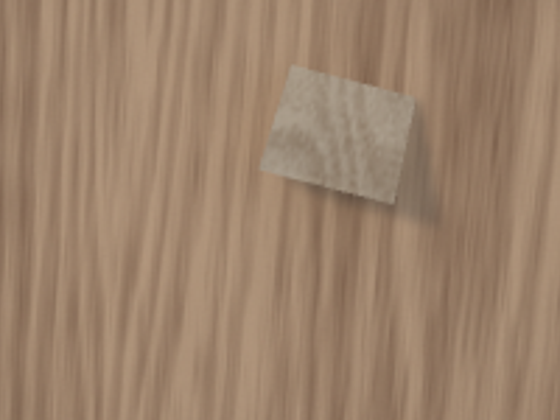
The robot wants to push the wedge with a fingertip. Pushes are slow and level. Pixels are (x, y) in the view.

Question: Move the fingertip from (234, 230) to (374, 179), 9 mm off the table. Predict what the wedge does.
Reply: It slides, and turns counterclockwise by about 20° (seen from above).
